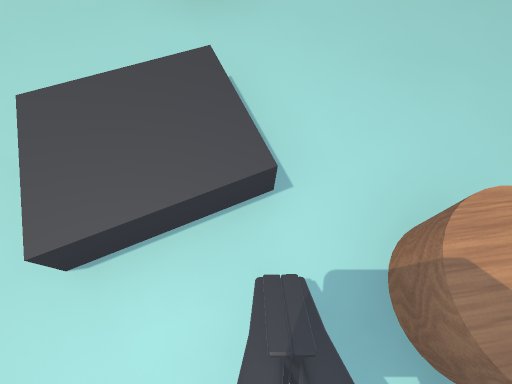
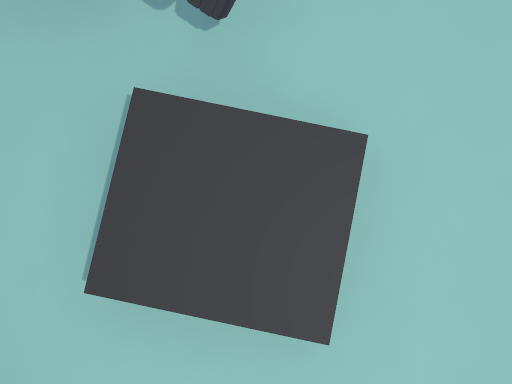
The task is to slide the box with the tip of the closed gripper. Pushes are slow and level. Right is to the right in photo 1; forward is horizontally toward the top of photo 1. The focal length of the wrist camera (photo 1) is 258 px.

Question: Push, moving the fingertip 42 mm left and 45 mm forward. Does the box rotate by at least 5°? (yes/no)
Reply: no

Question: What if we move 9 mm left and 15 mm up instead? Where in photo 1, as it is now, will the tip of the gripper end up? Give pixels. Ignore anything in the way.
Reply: [254, 284]
